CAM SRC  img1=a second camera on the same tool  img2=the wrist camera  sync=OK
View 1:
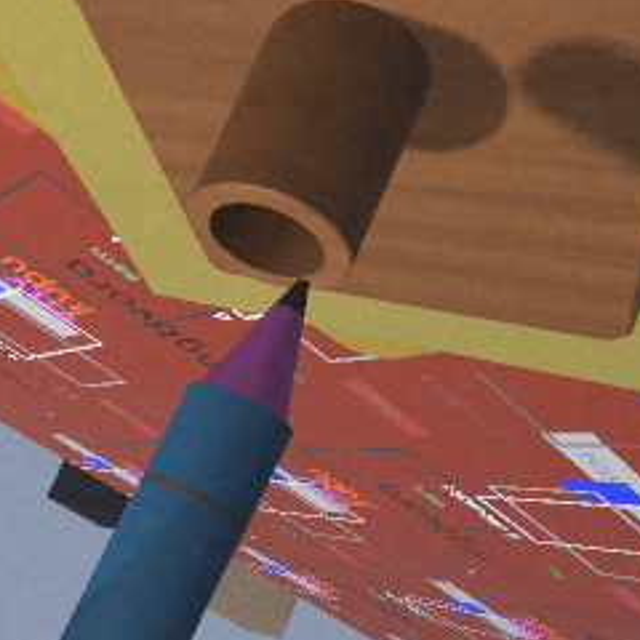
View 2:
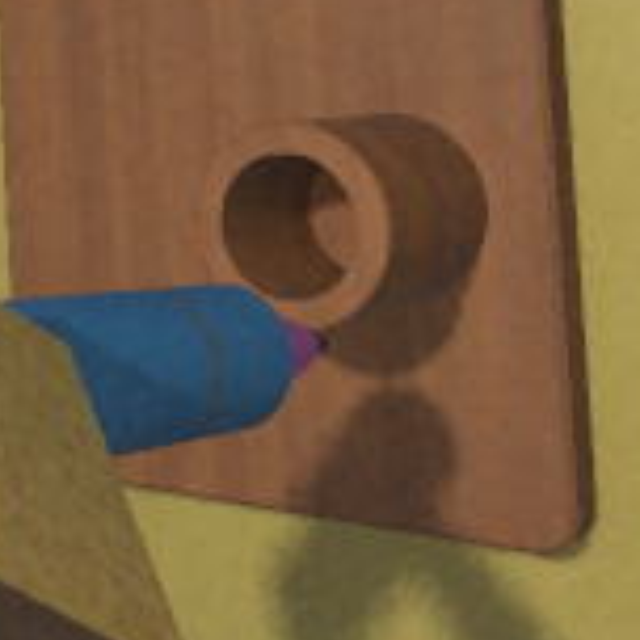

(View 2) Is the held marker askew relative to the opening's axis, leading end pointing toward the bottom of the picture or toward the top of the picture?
Down
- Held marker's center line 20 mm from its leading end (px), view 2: (225, 356)
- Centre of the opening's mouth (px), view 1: (266, 241)
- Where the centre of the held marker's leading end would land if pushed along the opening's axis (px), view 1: (333, 215)
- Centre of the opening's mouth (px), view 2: (286, 226)
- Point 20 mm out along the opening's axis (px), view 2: (204, 242)
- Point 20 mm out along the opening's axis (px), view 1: (213, 357)
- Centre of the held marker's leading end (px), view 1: (304, 281)
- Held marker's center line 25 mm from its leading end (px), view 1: (221, 446)
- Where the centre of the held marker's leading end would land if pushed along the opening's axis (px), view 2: (361, 330)
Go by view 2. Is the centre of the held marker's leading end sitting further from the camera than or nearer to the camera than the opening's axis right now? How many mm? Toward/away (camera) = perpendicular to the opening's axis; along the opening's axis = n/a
5.4 mm nearer
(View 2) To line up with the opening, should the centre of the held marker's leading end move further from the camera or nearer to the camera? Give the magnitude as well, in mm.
5.4 mm further
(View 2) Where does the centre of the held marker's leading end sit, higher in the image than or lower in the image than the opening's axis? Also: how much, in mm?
14.2 mm lower
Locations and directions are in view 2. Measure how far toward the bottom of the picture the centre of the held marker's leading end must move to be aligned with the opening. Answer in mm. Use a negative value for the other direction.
-14.2
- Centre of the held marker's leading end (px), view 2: (322, 342)
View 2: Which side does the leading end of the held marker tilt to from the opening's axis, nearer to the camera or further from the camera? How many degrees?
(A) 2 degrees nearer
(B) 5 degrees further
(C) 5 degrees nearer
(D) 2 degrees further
A
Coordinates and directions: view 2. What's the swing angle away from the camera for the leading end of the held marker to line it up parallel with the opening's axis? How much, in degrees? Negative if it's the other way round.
2
